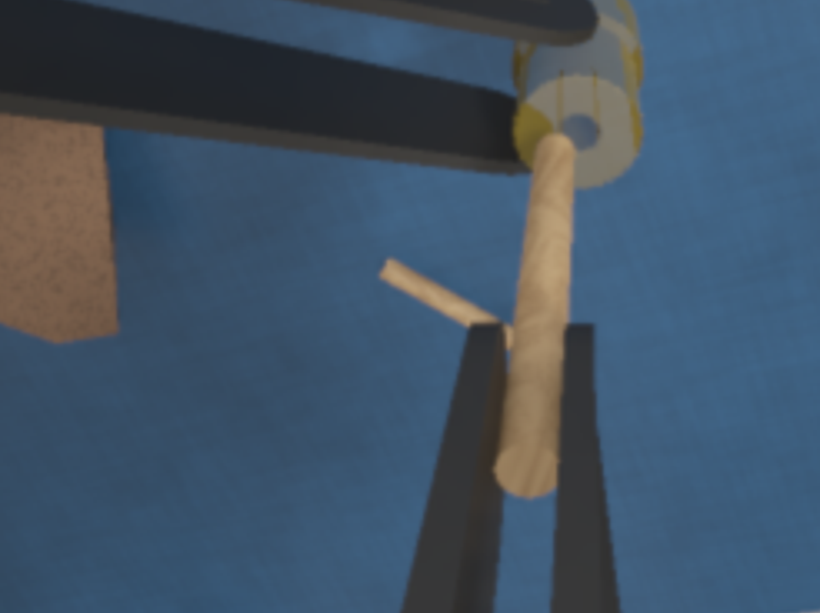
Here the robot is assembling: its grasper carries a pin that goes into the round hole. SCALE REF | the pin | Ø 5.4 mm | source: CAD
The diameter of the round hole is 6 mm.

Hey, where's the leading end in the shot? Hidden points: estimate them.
[555, 151]
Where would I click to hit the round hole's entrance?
[578, 134]
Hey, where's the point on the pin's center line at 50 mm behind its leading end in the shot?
[535, 384]
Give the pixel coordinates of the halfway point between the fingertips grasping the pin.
[536, 380]
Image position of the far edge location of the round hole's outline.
[578, 153]
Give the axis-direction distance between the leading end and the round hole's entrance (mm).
6 mm
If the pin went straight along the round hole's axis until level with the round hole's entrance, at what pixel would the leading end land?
[555, 131]
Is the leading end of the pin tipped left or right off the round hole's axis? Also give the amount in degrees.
Right, 1°
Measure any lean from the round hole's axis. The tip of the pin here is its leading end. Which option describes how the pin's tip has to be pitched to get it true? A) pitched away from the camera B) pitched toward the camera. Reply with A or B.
B
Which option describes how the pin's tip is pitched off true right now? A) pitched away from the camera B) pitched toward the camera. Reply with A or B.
A
